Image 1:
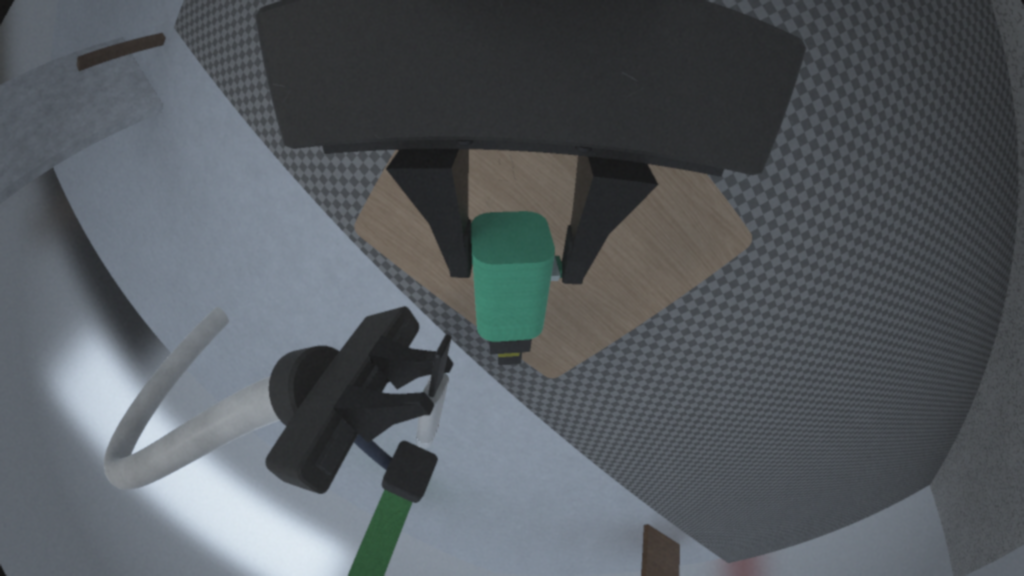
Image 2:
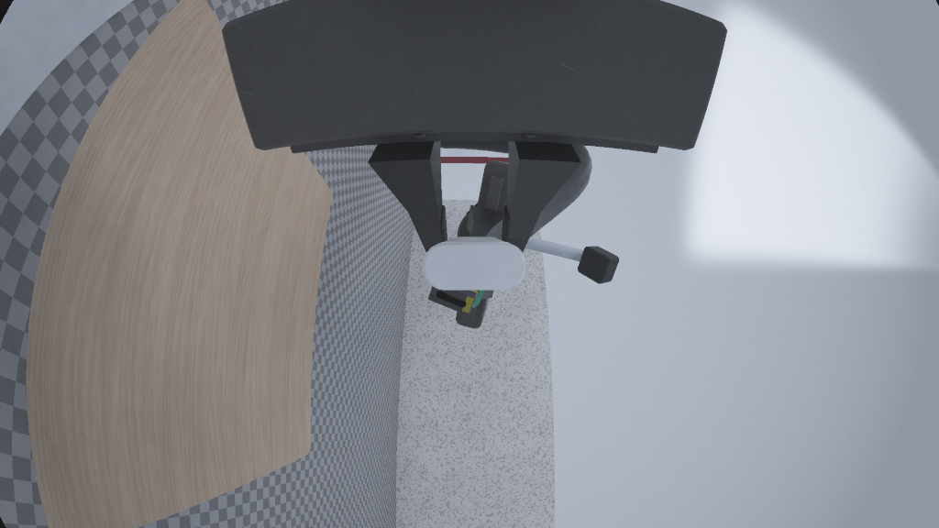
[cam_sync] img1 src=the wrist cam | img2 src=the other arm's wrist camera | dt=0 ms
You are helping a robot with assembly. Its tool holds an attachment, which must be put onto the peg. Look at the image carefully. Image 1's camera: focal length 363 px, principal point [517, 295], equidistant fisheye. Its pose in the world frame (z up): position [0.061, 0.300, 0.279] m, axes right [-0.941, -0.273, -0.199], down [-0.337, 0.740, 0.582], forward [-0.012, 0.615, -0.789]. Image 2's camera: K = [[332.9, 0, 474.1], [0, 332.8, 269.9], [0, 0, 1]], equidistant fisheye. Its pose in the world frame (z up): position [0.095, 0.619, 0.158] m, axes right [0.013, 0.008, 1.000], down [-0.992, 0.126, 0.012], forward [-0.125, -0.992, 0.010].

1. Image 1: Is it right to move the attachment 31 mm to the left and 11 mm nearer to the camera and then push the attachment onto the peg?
Not yet. Tilt the attachment's back end 12 deg to the right and 9 deg further from the camera, pivoting on its leading end. Turn it 20 deg clockwise, as seen from its back end. Then make that move, and slide it straight on.
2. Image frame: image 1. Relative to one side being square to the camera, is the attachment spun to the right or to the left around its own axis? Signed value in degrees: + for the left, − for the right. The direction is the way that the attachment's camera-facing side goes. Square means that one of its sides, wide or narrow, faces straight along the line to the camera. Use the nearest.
-7
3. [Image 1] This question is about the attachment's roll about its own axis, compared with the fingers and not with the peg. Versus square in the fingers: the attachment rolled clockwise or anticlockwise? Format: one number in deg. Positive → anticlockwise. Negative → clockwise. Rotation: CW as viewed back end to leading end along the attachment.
8
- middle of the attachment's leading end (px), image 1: [507, 344]
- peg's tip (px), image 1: [443, 344]
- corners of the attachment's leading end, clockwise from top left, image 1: [494, 326], [516, 324], [521, 364], [498, 365]
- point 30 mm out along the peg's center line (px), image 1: [452, 301]
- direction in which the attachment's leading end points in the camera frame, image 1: [-0.04, 0.67, 0.74]
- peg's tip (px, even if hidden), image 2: [474, 245]
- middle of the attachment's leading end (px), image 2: [450, 299]
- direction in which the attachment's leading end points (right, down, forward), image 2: [-0.18, 0.31, -0.93]
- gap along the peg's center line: 3 mm
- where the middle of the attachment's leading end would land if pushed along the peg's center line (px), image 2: [450, 300]
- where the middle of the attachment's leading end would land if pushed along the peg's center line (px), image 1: [506, 347]
